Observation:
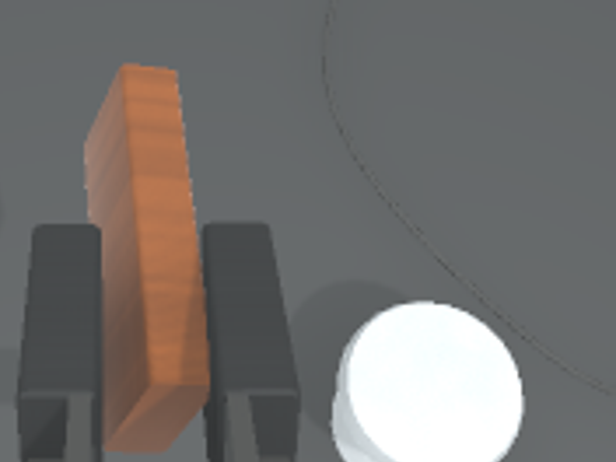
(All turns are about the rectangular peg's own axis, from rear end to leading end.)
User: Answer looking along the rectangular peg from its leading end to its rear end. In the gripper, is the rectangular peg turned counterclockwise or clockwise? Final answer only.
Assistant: counterclockwise

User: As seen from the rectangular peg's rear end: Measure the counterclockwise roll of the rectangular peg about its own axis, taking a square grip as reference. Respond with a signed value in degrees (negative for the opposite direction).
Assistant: -17
